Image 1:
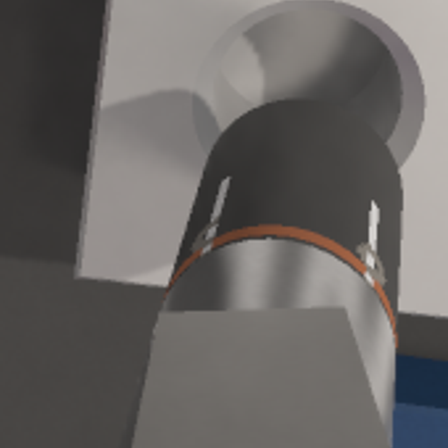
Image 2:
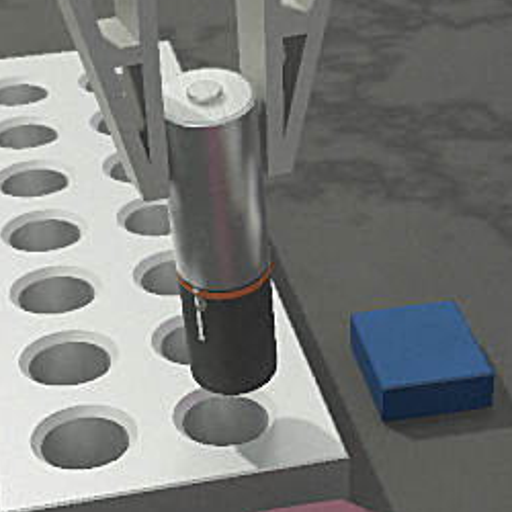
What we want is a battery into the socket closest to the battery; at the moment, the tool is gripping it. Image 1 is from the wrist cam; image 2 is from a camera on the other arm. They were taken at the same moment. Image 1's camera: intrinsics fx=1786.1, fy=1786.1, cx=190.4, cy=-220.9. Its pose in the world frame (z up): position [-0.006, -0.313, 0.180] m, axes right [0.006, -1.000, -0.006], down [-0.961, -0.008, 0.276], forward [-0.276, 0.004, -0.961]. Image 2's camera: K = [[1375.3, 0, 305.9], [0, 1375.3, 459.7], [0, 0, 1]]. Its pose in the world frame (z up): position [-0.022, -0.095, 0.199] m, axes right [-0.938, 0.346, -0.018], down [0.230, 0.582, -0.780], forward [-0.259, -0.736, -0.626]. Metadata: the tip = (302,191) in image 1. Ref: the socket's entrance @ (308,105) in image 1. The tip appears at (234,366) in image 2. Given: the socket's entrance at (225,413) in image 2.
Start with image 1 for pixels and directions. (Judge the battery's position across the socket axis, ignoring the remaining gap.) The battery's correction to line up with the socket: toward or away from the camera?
Toward
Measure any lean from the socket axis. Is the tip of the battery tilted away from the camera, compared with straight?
Yes
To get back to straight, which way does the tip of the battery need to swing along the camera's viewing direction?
Toward the camera
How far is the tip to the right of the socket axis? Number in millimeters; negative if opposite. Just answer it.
-1.5
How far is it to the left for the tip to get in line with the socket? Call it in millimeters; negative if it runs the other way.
-1.5
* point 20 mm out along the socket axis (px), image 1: (322,209)
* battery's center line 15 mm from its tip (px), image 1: (288,268)
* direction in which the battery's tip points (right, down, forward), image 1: [0.14, -0.20, 0.97]
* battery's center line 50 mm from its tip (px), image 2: (212,166)
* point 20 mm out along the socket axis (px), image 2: (219,335)
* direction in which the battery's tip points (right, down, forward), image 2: [0.04, 0.68, 0.73]
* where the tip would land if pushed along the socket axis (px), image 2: (237,414)
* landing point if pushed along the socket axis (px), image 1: (295,127)
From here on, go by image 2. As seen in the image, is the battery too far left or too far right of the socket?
Too far right
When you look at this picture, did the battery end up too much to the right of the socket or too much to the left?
right
